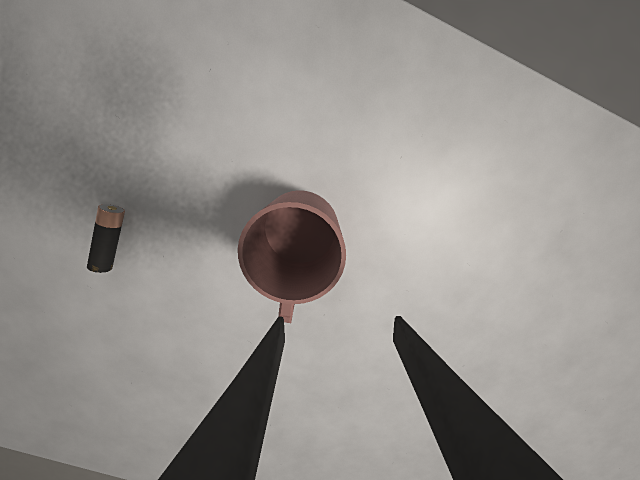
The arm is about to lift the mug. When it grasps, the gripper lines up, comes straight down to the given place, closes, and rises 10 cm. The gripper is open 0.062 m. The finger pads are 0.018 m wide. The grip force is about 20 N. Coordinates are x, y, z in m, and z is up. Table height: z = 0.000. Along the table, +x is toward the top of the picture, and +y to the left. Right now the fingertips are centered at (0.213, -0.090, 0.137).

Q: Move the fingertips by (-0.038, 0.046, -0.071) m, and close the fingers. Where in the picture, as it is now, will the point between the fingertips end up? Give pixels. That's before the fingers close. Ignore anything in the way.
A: (280, 315)

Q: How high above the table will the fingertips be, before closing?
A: 0.066 m

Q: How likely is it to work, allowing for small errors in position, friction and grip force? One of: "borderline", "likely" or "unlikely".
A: likely
